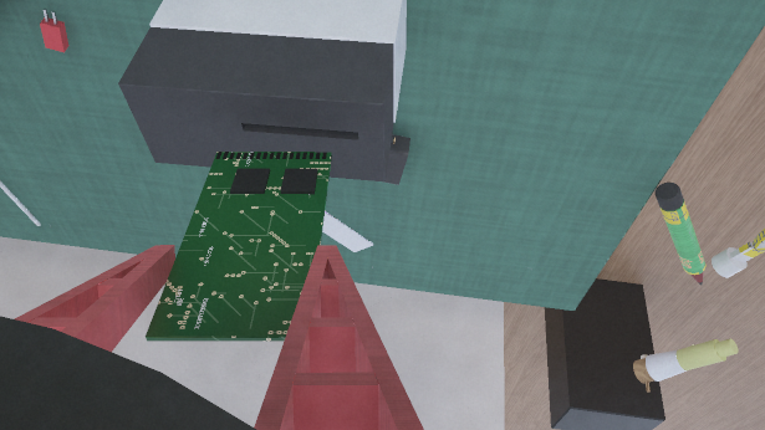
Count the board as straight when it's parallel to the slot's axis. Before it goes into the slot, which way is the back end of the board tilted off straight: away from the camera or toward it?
The back end is tilted 15.6° toward the camera.
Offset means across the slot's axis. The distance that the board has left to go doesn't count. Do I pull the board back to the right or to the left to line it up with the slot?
right
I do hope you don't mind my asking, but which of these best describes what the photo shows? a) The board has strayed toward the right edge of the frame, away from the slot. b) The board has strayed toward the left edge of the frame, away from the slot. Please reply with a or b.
b
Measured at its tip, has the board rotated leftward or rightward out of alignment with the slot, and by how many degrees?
Leftward, 1.8°
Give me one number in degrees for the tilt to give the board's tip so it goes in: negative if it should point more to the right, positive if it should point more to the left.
-1.8°
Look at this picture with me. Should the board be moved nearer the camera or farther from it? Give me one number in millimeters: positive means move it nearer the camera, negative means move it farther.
+3.6 mm
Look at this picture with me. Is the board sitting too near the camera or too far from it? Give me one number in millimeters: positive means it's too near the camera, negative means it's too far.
-3.6 mm
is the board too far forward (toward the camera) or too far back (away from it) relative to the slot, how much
too far back, 3.6 mm
